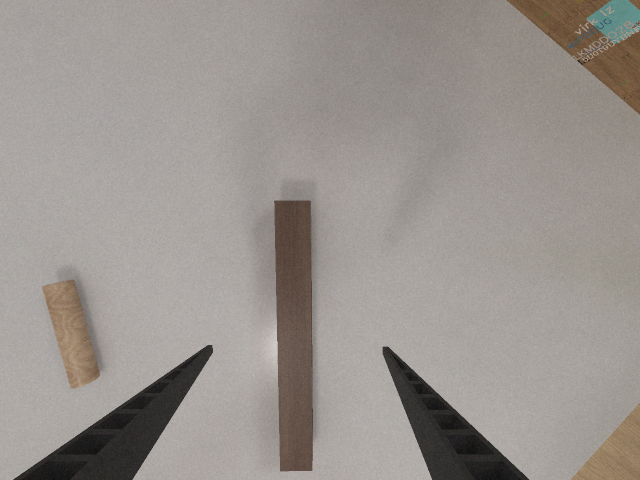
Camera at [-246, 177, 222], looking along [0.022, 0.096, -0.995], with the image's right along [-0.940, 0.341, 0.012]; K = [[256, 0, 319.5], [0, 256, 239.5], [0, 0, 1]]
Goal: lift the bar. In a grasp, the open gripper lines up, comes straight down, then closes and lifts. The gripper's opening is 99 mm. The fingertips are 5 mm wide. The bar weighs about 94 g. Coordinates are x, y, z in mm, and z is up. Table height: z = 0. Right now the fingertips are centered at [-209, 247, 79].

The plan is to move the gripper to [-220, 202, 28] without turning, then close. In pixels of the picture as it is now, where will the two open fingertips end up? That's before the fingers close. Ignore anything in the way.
[231, 256] and [360, 257]

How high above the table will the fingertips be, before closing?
28 mm

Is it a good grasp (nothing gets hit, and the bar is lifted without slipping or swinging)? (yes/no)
no
